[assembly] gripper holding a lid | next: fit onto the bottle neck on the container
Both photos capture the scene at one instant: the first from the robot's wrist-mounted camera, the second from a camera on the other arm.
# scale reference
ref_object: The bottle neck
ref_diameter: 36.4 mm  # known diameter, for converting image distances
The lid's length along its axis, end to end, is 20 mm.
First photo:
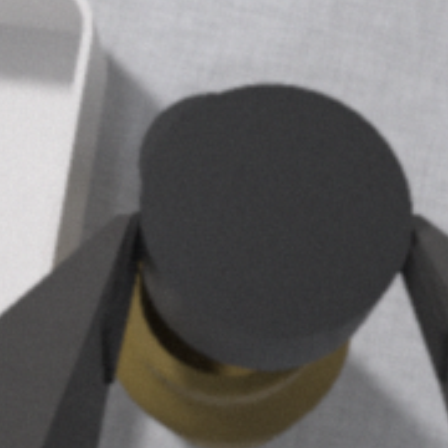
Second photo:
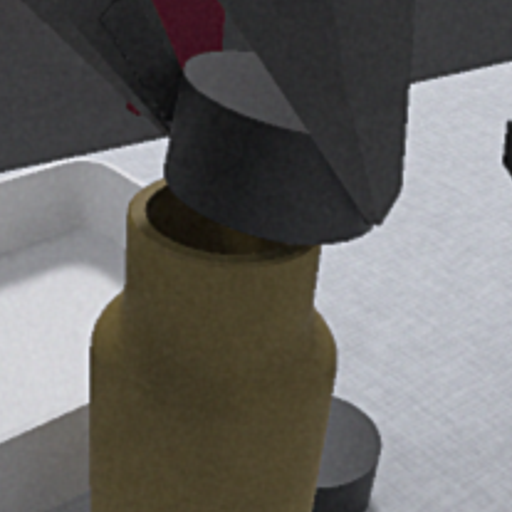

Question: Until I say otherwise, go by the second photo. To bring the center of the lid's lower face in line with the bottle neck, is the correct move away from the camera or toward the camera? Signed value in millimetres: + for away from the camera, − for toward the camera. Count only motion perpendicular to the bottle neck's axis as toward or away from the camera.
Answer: -0.5
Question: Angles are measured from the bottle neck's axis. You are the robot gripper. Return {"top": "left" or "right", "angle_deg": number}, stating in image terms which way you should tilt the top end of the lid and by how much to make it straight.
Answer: {"top": "left", "angle_deg": 8}
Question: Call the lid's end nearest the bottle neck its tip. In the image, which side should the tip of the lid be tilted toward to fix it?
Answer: Right
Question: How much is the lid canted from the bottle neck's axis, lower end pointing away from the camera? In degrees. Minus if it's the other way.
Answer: -3
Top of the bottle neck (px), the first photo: (227, 285)
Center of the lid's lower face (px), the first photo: (263, 249)
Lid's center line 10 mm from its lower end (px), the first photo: (270, 227)
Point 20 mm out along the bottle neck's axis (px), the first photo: (227, 260)
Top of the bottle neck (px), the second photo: (226, 212)
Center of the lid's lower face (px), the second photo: (270, 191)
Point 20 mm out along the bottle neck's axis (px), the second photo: (235, 112)
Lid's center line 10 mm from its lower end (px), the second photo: (283, 141)
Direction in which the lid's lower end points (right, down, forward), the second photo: [-0.21, 0.93, 0.31]
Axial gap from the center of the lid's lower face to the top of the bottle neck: 5.0 mm
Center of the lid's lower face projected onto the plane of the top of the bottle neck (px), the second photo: (268, 215)
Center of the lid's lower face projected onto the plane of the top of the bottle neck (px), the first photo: (263, 256)
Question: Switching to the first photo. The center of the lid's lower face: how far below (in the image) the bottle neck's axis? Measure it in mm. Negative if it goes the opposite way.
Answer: -5.0
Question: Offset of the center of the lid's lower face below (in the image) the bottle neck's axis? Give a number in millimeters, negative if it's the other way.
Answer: -5.0
